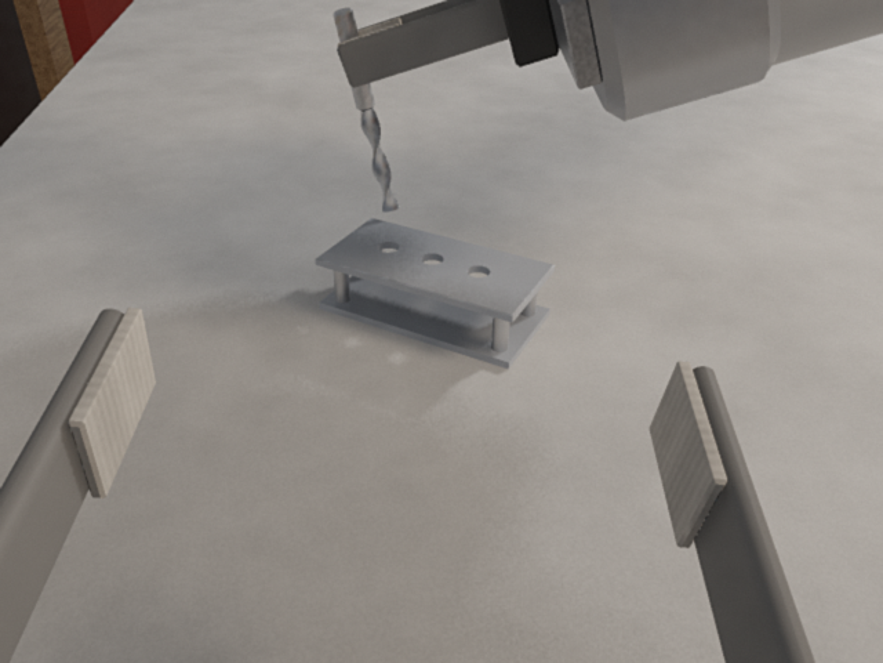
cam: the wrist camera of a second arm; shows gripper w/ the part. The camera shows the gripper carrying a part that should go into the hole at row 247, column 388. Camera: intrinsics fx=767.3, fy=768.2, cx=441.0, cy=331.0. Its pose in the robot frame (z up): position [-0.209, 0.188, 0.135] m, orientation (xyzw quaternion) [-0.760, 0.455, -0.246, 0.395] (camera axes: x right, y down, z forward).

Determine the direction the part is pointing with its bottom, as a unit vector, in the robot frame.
[0.12, -0.16, -0.98]
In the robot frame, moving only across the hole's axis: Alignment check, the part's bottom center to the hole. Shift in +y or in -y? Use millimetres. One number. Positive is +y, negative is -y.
-10.2
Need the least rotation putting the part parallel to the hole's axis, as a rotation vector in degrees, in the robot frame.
[9, 7, 0]
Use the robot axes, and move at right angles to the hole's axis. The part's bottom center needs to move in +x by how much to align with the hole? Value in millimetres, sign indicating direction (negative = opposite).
-18.8
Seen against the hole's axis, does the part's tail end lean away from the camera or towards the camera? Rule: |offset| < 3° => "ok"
ok
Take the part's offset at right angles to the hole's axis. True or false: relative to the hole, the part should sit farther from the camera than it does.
False
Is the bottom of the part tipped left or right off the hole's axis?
right
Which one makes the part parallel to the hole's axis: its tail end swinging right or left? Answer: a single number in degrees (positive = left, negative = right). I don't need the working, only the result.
-11
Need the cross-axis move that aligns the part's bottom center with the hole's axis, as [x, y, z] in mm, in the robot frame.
[-18.8, -10.2, 0.0]
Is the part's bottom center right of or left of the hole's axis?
right
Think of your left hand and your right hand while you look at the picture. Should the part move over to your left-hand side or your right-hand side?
It should move over to the left-hand side.
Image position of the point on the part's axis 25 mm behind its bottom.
(374, 140)
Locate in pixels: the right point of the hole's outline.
(399, 246)
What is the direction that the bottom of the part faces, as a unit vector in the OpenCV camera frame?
[0.18, 0.79, 0.58]
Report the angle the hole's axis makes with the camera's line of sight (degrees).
62
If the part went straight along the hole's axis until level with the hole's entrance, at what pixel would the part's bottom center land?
(391, 217)
